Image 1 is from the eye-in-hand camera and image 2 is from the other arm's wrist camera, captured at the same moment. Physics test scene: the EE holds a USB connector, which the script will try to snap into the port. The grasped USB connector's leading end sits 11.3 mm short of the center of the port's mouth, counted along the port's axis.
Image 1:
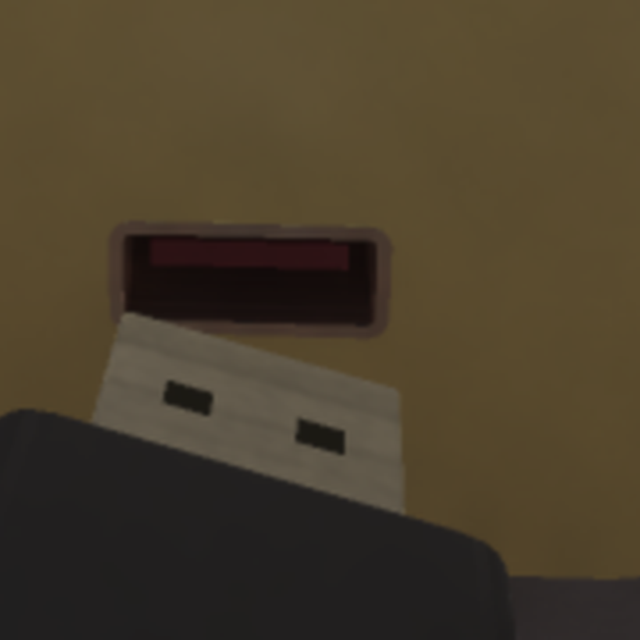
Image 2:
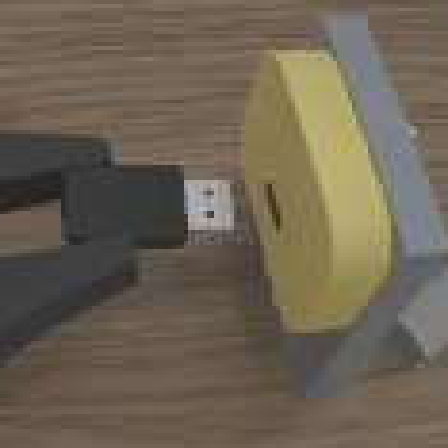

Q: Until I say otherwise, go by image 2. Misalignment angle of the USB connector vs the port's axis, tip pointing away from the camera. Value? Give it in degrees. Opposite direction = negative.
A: 4
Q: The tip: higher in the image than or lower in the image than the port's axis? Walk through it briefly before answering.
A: Tip at [229, 207], port at [273, 205]
Gap along the axis ≈ 11.3 mm
Pushed straight in, it lands at [274, 202]
Its miss has a component of 2.8 px up in the image
Scale that way ≈ 4.16 px/mm
Offset = 2.8 / 4.16 = 0.7 mm
Answer: higher
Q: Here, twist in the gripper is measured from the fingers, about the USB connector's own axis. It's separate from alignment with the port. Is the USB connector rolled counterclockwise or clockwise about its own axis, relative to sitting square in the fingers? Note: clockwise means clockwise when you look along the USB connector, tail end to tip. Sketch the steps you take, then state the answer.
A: Across its tip, its midline runs from [227, 183] to [232, 231]
Square in the fingers, that would run from [225, 185] to [234, 228]
So it's rolled about 14° clockwise
Answer: clockwise
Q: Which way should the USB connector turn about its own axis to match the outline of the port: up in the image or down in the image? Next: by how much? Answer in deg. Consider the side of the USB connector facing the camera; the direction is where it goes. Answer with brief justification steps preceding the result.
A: Across its tip, its midline runs from [227, 183] to [232, 231]
Matched to the port, that would run from [225, 185] to [233, 229]
So it's rolled about 14° down in the image
Answer: 14° up
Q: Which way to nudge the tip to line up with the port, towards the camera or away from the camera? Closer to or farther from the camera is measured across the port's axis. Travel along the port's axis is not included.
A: away
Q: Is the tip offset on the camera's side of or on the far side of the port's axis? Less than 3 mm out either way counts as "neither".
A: neither
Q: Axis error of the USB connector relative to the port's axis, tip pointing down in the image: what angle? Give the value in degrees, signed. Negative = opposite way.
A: 6
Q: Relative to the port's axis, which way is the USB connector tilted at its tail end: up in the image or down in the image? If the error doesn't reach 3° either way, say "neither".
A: up
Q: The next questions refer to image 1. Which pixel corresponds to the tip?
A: [248, 395]
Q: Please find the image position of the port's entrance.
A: [249, 279]
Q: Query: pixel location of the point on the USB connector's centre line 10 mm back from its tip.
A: [231, 532]
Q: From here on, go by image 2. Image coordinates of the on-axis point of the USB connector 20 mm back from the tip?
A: [148, 207]
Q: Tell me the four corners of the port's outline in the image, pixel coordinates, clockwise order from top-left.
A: [269, 178], [281, 222], [277, 231], [265, 188]
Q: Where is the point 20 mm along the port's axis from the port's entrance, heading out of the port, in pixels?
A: [193, 213]
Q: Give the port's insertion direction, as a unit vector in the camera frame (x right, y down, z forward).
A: [0.99, -0.13, 0.05]
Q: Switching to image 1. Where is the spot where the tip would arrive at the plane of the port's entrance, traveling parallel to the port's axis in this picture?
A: [250, 252]
